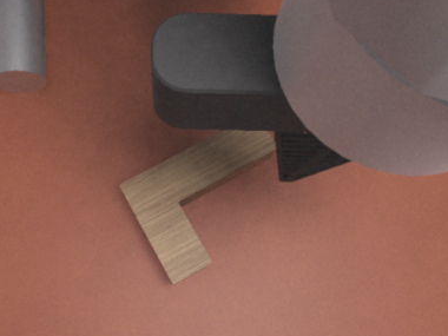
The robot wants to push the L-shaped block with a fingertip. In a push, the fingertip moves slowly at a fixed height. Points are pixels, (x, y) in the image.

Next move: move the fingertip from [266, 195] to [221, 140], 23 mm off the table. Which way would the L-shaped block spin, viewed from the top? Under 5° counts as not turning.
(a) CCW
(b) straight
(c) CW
a
